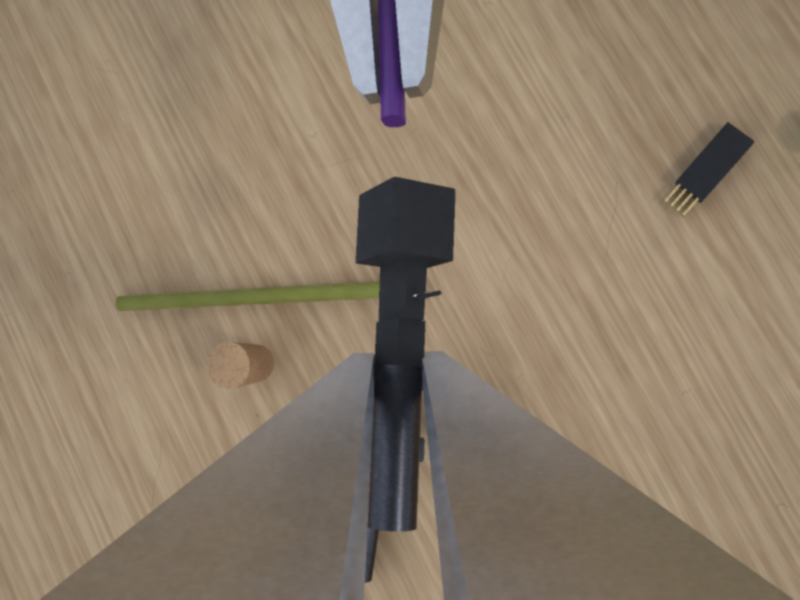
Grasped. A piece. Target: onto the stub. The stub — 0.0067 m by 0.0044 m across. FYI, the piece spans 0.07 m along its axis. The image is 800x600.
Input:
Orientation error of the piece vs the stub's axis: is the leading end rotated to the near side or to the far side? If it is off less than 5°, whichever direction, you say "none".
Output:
none
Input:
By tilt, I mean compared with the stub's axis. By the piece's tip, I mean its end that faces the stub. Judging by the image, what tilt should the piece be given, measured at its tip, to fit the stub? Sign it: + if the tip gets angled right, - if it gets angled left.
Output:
-4°
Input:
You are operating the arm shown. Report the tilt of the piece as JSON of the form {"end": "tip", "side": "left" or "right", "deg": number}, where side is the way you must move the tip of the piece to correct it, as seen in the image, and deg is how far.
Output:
{"end": "tip", "side": "left", "deg": 4}
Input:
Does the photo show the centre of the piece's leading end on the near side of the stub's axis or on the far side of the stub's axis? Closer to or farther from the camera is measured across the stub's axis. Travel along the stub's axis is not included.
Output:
Far side
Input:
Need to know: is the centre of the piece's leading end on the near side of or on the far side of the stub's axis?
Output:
Far side
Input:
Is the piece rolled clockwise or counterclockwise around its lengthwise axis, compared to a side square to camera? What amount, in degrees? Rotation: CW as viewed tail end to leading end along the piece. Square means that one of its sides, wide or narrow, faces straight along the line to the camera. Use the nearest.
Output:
28° clockwise
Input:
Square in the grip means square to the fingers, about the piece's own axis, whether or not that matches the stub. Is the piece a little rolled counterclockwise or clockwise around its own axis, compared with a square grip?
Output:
Clockwise
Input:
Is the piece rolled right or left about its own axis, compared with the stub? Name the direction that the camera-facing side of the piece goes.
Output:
Right
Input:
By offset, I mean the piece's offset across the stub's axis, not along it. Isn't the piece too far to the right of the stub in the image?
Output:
Yes
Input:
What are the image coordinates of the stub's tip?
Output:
(393, 121)
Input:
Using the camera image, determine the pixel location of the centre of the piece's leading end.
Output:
(406, 191)
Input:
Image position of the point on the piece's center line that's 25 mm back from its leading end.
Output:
(401, 306)
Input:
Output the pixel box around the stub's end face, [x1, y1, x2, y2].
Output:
[380, 115, 405, 127]
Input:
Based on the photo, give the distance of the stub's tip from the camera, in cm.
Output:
15.4 cm
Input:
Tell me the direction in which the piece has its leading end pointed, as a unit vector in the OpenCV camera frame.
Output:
[0.04, -0.99, 0.13]
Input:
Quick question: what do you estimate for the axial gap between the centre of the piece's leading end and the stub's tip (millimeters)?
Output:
10.0
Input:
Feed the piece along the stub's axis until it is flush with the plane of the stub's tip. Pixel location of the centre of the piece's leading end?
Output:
(405, 147)
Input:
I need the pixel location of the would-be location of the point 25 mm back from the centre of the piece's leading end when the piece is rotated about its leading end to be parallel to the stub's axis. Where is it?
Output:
(409, 306)
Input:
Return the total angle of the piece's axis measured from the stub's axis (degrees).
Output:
4
